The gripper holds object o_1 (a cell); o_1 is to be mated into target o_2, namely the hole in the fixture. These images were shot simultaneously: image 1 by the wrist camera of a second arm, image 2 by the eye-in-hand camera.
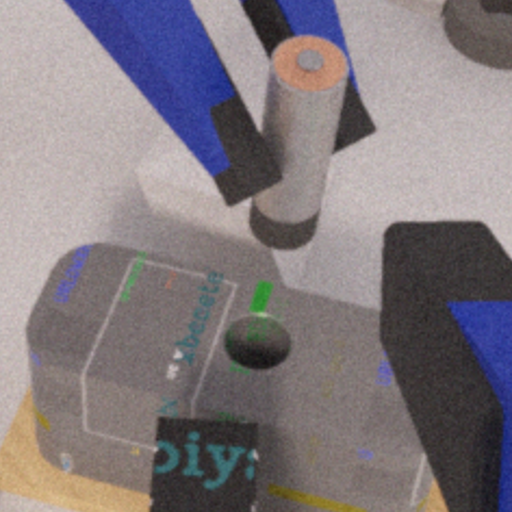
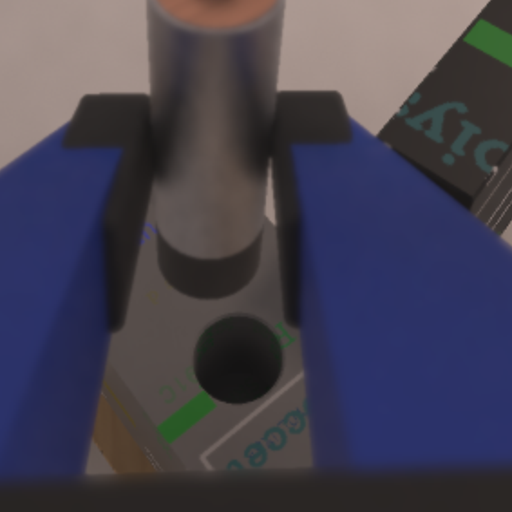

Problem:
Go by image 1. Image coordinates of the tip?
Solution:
(282, 223)

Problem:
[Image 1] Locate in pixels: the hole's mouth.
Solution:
(257, 340)

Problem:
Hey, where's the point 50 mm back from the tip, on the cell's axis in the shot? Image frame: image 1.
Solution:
(309, 63)

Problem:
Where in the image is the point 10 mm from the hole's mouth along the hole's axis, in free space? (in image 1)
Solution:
(260, 313)

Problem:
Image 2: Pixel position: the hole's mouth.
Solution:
(237, 357)

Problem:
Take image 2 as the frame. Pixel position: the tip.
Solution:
(208, 255)

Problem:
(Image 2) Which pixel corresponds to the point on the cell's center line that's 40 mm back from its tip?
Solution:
(214, 52)

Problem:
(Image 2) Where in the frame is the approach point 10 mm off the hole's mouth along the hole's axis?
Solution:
(236, 334)

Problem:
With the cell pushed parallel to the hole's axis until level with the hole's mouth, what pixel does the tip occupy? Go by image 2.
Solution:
(216, 357)

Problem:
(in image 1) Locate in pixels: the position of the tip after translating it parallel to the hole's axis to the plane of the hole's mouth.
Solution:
(270, 334)

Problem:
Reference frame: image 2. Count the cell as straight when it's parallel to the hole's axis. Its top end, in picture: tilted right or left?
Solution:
right

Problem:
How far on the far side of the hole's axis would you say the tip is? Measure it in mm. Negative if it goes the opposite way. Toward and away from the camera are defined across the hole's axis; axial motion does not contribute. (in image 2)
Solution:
0

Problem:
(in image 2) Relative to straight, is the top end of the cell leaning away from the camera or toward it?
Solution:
It leans 6 degrees away from the camera.

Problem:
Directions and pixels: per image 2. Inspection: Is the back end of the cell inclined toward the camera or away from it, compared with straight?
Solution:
The back end is inclined 6° away from the camera.
